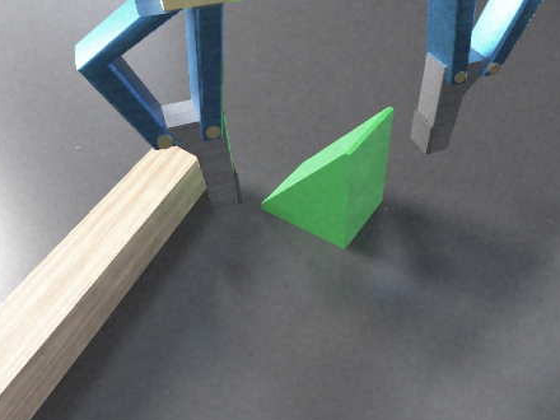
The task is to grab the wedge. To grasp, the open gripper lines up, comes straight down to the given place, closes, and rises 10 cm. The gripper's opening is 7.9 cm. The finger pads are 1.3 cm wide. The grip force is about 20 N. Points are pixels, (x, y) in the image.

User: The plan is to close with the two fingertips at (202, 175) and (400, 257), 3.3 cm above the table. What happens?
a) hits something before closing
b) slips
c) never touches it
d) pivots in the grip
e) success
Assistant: c
